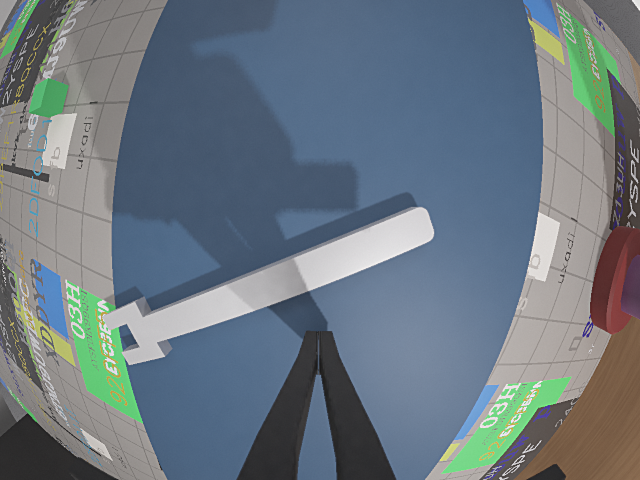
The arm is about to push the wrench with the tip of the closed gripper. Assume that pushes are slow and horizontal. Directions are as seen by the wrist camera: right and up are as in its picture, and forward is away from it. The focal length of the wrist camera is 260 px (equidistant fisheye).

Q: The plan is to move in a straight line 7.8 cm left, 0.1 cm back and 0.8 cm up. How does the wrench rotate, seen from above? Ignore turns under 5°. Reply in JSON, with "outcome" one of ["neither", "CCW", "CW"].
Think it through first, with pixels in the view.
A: The push goes from (318, 340) to (165, 314).
In the view, it goes mostly left.
The center of mass is at (221, 302).
The push's line passes below the center of mass.
Pushing left, below the center of mass, turns it clockwise.
Answer: {"outcome": "CW"}
